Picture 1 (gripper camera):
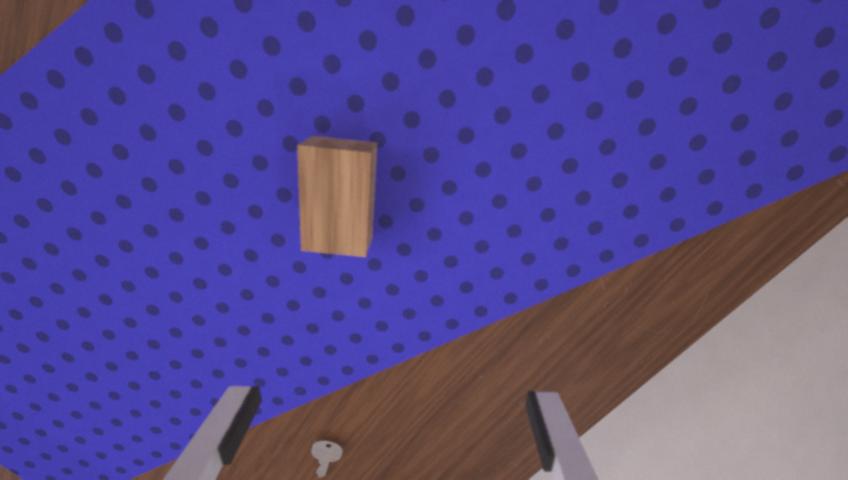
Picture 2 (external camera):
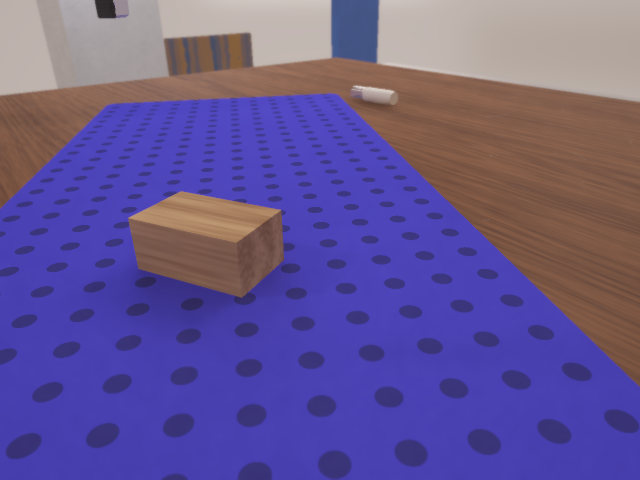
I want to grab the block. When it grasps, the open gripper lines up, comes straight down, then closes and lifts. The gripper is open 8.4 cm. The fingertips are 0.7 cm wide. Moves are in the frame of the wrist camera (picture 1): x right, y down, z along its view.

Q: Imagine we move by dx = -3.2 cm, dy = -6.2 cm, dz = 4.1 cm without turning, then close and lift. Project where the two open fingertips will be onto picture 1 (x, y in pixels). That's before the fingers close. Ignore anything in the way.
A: (226, 208) and (423, 211)

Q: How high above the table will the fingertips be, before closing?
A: 2.4 cm

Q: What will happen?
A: The fingers miss it, and close on air.
